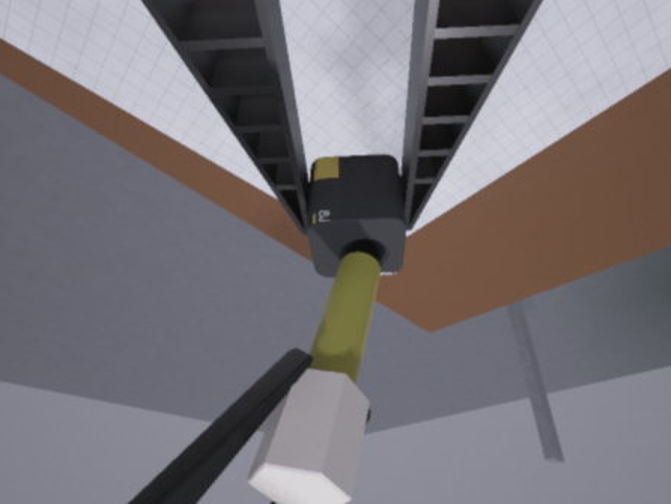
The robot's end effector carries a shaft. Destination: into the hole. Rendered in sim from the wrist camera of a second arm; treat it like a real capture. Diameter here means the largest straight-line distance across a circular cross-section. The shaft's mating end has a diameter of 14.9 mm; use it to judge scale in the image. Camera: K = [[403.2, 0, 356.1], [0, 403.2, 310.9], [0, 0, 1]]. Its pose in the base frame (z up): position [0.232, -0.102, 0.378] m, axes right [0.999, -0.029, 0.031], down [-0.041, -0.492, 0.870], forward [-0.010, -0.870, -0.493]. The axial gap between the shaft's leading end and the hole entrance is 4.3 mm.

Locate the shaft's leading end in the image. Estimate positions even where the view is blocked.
x=360, y=267
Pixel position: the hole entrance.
x=364, y=255
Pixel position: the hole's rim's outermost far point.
x=364, y=268
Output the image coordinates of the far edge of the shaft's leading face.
x=360, y=280
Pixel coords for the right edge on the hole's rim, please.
x=385, y=254
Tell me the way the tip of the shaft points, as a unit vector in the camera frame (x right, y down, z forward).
[0.18, -0.68, 0.71]
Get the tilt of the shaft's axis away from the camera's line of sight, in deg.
39
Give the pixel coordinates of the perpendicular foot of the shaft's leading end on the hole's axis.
x=364, y=264
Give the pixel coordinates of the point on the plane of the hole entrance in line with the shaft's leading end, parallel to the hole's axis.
x=360, y=258
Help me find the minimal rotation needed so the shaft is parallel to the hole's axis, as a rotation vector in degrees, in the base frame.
[15, 12, 0]
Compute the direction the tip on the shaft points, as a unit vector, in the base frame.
[0.20, -0.29, -0.94]
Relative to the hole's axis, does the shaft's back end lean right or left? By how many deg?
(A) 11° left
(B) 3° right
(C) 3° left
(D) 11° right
A
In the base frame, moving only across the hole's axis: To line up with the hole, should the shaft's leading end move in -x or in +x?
+x
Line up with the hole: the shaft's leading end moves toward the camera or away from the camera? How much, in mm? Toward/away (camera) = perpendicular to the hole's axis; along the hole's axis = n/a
1.4 mm toward
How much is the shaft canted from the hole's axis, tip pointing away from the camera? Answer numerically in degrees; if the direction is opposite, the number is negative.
16
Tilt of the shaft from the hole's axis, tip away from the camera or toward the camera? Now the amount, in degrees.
16° away
